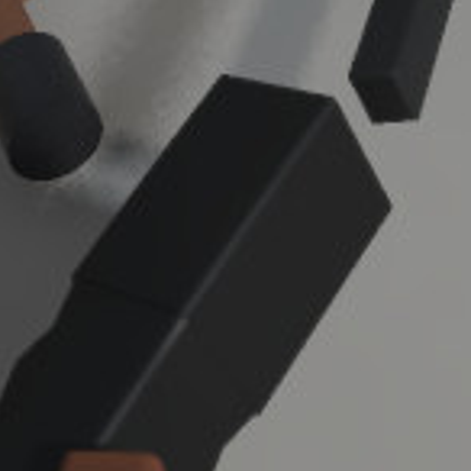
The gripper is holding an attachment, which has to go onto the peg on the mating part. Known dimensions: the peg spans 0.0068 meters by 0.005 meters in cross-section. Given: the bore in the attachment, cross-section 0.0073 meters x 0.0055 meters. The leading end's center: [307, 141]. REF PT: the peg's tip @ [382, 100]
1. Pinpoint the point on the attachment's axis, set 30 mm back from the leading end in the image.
[128, 402]
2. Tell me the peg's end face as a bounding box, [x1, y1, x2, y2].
[350, 76, 414, 124]
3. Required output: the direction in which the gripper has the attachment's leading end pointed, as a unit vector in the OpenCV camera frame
[0.43, -0.75, 0.50]
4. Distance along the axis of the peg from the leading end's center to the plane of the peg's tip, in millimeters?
3.2 mm
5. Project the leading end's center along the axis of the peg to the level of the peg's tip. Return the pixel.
[316, 115]
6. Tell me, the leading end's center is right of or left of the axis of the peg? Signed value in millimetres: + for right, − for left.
-5.4
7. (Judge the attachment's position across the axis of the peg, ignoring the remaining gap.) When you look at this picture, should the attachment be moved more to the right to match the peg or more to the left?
right
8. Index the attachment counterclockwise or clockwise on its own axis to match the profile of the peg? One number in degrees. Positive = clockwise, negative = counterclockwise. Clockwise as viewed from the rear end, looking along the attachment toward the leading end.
-1
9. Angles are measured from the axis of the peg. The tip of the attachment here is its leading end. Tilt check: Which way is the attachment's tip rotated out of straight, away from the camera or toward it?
The tip is rotated 11° toward the camera.
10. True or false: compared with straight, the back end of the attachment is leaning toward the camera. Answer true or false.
false
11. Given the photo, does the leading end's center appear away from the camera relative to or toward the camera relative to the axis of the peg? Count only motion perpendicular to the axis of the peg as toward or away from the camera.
away
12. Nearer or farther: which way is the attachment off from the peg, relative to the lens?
Farther
